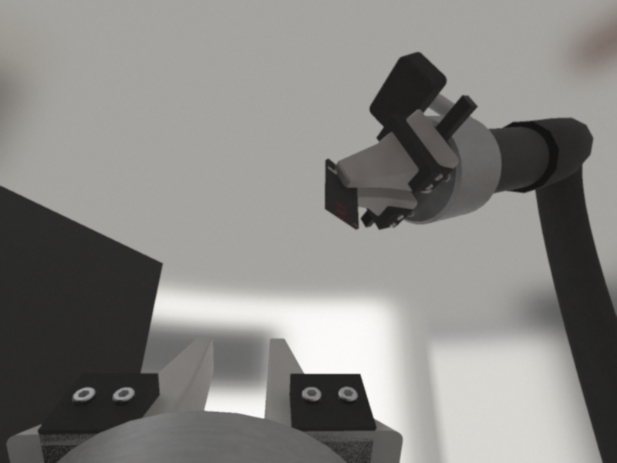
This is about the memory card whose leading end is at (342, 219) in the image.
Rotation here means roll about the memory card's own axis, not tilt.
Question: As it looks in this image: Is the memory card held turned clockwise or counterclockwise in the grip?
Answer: clockwise

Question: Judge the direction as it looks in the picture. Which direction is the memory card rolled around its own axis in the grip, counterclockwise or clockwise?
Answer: clockwise
